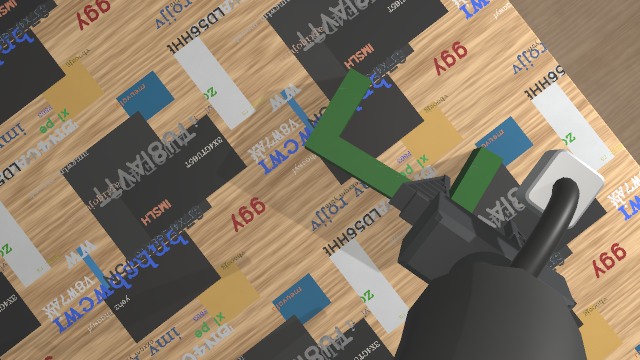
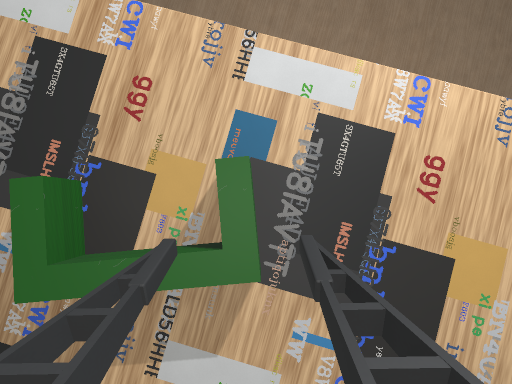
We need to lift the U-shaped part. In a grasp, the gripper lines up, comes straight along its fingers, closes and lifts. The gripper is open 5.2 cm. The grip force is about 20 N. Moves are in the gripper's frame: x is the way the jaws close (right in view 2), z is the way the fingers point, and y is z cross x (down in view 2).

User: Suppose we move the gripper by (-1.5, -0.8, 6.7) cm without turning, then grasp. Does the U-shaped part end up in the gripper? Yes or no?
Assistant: Yes
